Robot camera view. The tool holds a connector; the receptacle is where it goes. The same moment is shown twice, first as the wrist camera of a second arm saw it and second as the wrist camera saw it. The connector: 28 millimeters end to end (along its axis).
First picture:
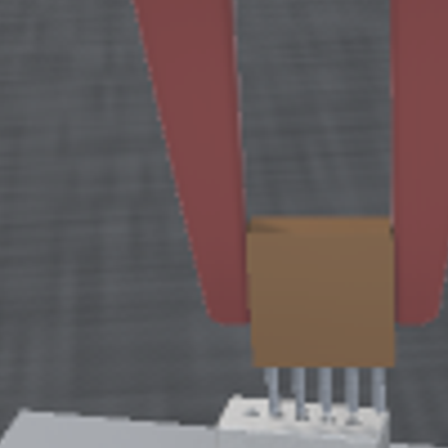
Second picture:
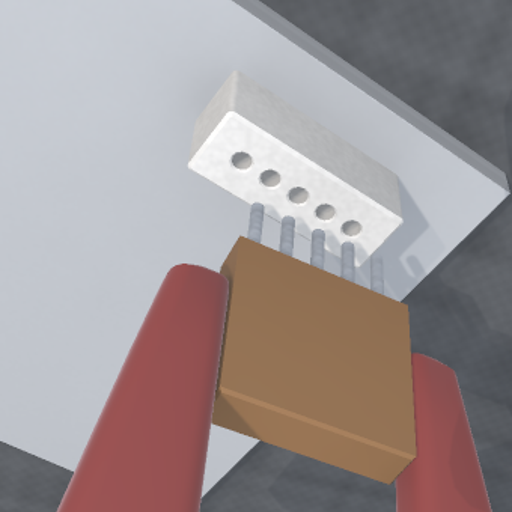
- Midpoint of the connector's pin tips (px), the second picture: (318, 234)
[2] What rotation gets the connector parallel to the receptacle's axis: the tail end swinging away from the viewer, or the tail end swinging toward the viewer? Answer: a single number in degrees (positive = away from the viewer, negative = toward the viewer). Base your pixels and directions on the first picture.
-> 3.2
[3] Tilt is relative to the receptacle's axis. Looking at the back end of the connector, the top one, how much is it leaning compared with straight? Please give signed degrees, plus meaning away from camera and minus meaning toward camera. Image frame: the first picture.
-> -3.2°
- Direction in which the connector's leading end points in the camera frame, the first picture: [0.05, 0.88, 0.47]
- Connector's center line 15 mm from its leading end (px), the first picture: (323, 314)
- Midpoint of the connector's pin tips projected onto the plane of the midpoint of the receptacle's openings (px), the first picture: (327, 424)
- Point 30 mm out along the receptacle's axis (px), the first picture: (296, 214)
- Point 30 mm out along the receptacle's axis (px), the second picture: (294, 400)
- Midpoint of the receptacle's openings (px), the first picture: (303, 417)
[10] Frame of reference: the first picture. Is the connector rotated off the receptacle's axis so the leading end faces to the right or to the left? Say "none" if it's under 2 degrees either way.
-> none
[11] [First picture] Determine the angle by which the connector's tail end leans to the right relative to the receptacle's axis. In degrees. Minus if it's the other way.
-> -0.5
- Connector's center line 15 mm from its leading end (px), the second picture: (314, 333)
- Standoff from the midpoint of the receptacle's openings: 2.1 mm
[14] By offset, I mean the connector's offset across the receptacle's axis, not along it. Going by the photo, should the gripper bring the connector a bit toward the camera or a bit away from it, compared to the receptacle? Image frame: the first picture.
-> A bit away from the camera, 2.2 mm.
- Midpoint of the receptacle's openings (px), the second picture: (298, 196)
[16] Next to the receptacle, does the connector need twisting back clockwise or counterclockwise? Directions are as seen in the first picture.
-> clockwise
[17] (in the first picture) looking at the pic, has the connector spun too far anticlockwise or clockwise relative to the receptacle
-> anticlockwise
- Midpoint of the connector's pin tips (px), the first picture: (326, 411)
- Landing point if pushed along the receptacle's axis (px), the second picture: (318, 222)
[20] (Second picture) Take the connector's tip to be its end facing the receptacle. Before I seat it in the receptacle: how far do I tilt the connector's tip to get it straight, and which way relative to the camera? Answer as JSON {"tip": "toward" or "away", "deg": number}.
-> {"tip": "away", "deg": 2.7}
